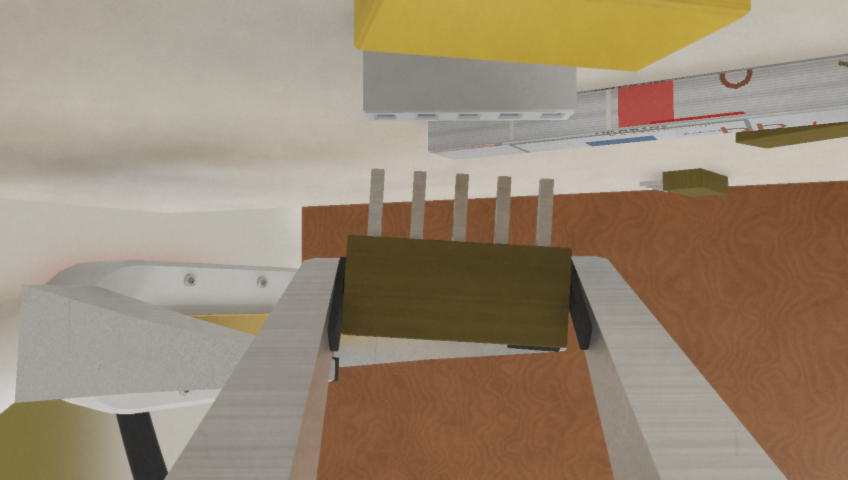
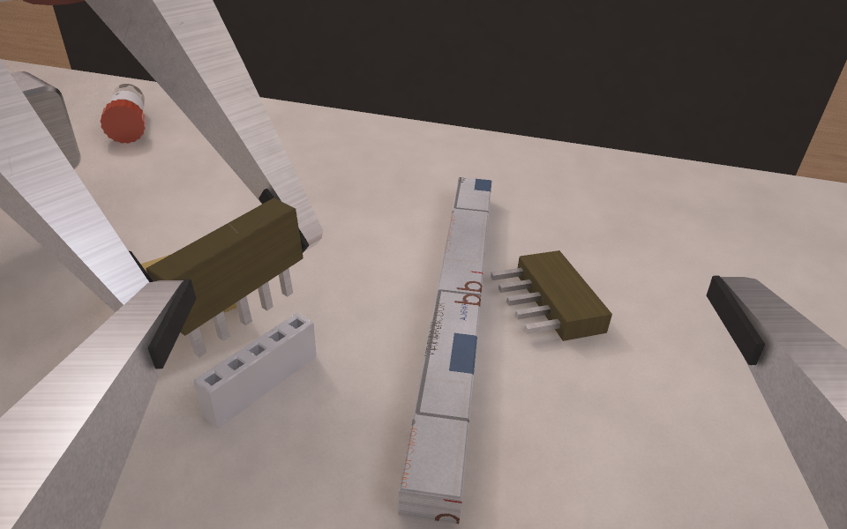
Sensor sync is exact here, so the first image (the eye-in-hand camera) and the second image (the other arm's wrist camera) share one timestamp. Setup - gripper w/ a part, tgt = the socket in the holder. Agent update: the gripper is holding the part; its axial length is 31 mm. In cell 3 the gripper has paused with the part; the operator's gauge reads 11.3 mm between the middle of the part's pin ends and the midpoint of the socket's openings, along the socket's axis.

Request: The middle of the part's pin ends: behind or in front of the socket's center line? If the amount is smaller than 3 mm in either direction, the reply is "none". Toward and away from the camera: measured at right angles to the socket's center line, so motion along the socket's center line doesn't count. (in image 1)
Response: none
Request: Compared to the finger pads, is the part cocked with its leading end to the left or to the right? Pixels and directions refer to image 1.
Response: Right
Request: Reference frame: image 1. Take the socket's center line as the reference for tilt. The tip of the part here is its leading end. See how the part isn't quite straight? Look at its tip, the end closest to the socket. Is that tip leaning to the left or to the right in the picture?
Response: Right
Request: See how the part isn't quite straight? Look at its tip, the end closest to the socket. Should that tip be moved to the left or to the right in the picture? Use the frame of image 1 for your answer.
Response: Left
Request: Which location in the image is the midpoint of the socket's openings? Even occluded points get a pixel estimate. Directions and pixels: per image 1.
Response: (468,116)
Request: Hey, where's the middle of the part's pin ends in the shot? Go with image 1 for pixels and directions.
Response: (462,174)
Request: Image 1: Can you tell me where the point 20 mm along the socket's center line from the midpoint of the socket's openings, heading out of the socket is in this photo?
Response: (469,220)
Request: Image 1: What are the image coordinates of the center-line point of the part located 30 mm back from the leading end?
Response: (453,332)
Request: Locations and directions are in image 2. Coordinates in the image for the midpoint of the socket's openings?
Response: (256,348)
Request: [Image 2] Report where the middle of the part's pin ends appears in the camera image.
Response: (246,321)
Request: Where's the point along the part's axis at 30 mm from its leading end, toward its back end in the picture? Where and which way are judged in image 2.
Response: (226,239)
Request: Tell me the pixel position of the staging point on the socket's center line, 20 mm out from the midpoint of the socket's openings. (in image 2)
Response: (248,297)
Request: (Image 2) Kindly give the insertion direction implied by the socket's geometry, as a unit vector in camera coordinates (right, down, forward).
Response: [-0.04, 0.81, 0.58]
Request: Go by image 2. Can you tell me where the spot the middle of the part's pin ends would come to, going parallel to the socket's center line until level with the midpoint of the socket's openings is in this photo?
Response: (251,349)
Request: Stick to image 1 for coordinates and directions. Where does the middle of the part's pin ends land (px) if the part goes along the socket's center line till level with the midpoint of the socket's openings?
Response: (461,115)
